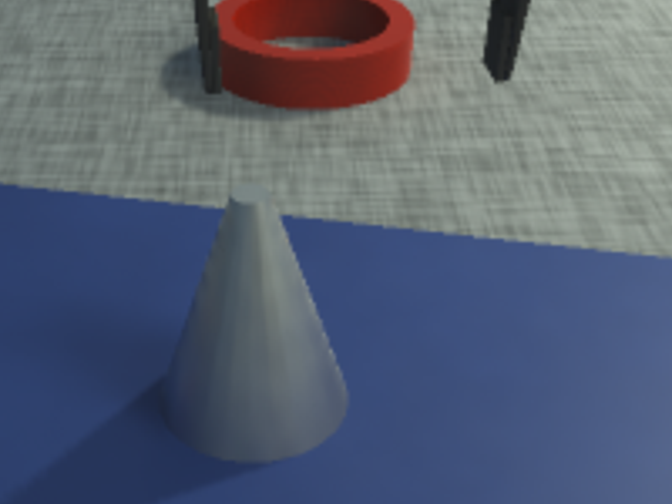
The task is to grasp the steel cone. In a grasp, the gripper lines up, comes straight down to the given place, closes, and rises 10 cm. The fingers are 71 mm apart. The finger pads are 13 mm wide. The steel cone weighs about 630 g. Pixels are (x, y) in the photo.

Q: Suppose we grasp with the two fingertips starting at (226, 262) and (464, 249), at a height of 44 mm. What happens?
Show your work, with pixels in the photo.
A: Way in: a finger hits the steel cone at (225, 210).
Answer: A finger hits the steel cone on the way in.
